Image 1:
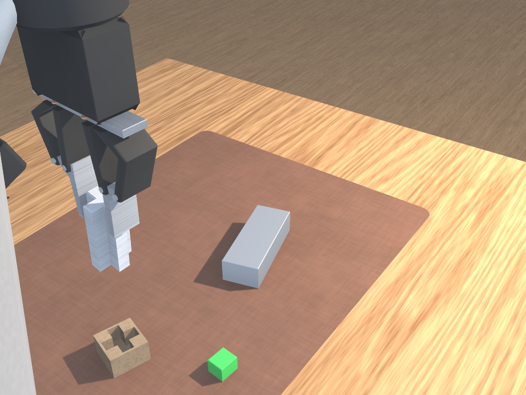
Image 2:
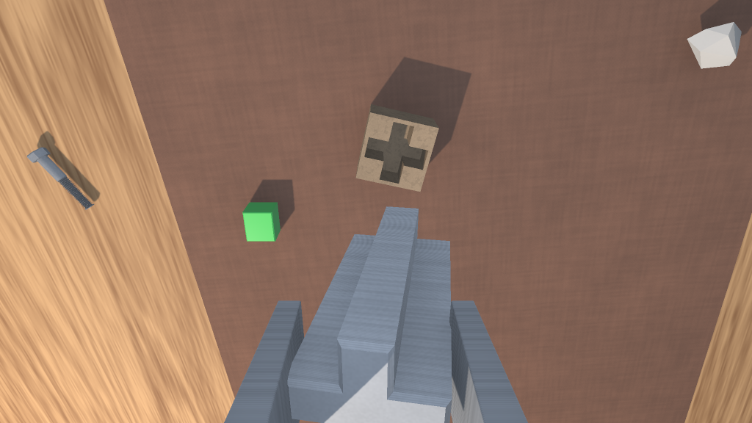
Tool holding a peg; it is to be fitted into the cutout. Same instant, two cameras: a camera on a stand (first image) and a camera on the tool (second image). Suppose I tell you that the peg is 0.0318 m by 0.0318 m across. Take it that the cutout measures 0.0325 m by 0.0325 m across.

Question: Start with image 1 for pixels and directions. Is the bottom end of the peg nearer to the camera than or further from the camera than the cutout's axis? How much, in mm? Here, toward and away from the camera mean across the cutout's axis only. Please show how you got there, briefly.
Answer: Image 1: leading end at [112, 258], cutout at [120, 338]
Image 2: leading end at [401, 249], cutout at [396, 153]
Let g be the gap along the axis, d the offset away from image 1's camera, and s the offset to the right in image 1
s ≈ 6.3 mm
In image 1 it looks 64.0 mm out along the axis: 0.69 g + 0.72 d - 0.01 s = 64.0
In image 2 it looks -3.0 mm across the axis (right is positive): 0.77 d - 0.64 s = -3.0
Solving: g = 91.4 mm, d = 1.3 mm
=> 1.3 mm further
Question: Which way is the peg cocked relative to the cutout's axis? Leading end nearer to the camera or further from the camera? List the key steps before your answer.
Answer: Leading end at [112, 258]
30 mm back along its center line: [109, 233]
If it were straight, that would be at [106, 229]
The difference has a component of 3.6 px nearer to the camera
At about 0.76 px/mm, that's 3.6 / 0.76 = 4.7 mm
Its rear end leans asin(4.7 / 30) = 9° that way, so its leading end points further from the camera
=> further
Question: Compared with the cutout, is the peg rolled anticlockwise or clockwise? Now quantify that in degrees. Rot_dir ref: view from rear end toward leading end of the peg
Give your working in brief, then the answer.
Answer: Across its leading end, its midline runs from [97, 268] to [126, 249]
Matched to the cutout, that would run from [95, 266] to [128, 251]
So it's rolled about 13° anticlockwise
=> 13° anticlockwise
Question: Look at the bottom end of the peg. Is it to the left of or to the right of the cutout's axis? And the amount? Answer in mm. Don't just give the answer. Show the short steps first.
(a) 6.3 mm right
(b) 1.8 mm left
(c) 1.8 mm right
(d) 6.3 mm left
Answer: Leading end at [112, 258], cutout at [120, 338]
Gap along the axis ≈ 91.2 mm
Pushed straight in, it lands at [127, 335]
Its miss has a component of 7.2 px to the right
Scale that way ≈ 1.15 px/mm
Offset = 7.2 / 1.15 = 6.3 mm
=> a
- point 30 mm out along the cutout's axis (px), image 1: [115, 314]
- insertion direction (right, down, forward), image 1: [0.01, 0.82, 0.57]
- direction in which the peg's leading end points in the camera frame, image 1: [-0.08, 0.73, 0.68]
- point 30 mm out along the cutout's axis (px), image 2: [399, 172]
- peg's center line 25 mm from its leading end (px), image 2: [392, 290]
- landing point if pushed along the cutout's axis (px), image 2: [392, 164]
